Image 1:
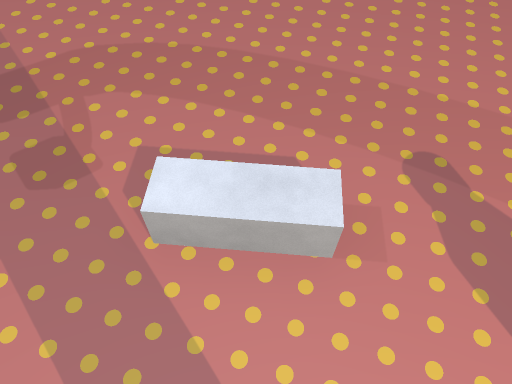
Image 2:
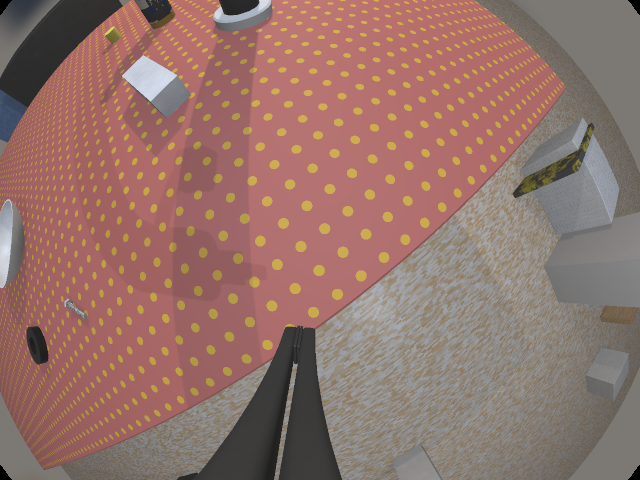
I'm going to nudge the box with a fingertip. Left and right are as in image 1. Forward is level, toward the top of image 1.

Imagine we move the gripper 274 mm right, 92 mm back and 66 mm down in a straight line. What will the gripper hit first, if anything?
The box
